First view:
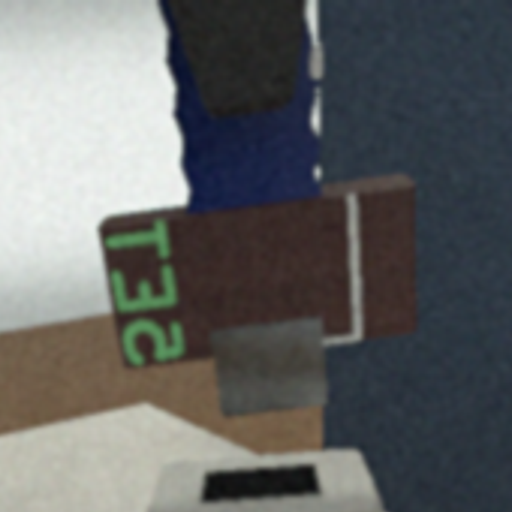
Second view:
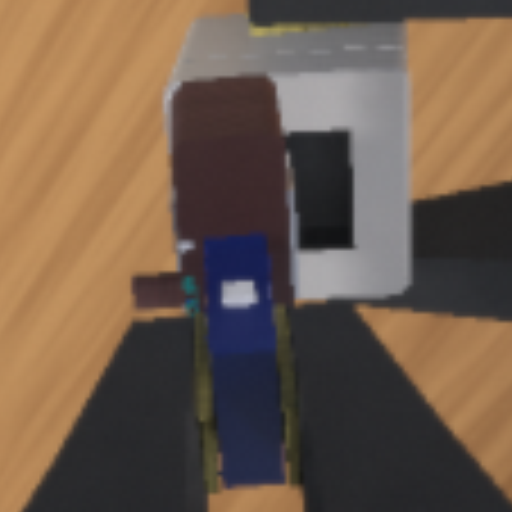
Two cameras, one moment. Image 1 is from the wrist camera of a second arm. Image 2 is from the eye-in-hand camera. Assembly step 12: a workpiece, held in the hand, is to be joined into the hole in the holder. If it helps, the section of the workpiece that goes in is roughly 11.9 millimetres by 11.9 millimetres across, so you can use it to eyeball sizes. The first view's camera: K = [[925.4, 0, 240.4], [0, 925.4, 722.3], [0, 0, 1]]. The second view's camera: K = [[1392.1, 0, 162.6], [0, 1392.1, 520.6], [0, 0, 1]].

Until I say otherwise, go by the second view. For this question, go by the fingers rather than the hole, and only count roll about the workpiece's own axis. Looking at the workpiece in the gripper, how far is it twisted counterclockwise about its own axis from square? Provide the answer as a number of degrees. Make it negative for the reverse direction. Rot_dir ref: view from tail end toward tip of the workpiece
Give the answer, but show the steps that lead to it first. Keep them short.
Across its tip, its midline runs from [178, 215] to [288, 204]
Square in the fingers, that would run from [178, 215] to [288, 204]
So it's rolled about 0°
So: 0
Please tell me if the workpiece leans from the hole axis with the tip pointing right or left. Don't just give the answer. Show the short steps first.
Tip at [233, 210]
30 mm back along its center line: [244, 362]
If it were straight, that would be at [203, 351]
The difference has a component of 42.8 px right
At about 11.67 px/mm, that's 42.8 / 11.67 = 3.7 mm
Its tail end leans asin(3.7 / 30) = 7° that way, so its tip points left
So: left
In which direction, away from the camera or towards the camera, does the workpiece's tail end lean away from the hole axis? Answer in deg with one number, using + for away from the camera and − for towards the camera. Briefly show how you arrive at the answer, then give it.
Tip at [233, 210]
30 mm back along its center line: [244, 362]
If it were straight, that would be at [203, 351]
The difference has a component of 5.3 px away from the camera
At about 10.23 px/mm, that's 5.3 / 10.23 = 0.5 mm
Its tail end leans asin(0.5 / 30) = 1° that way, so its tip points towards the camera
So: 1
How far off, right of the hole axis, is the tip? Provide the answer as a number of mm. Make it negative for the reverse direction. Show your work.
Tip at [233, 210], hole at [289, 193]
Gap along the axis ≈ 8.6 mm
Pushed straight in, it lands at [240, 178]
Its miss has a component of 51.4 px left
Scale that way ≈ 9.27 px/mm
Offset = 51.4 / 9.27 = 5.5 mm
So: -5.5
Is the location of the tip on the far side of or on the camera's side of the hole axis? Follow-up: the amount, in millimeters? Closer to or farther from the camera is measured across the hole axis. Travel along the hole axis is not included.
0.8 mm to the camera's side
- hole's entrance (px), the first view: [260, 482]
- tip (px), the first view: [272, 395]
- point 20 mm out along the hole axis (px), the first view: [248, 294]
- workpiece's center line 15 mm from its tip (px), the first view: [258, 254]
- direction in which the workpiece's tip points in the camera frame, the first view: [0.12, 0.80, 0.59]
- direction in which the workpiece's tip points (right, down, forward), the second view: [0.01, -0.61, 0.79]
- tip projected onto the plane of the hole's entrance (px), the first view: [276, 469]
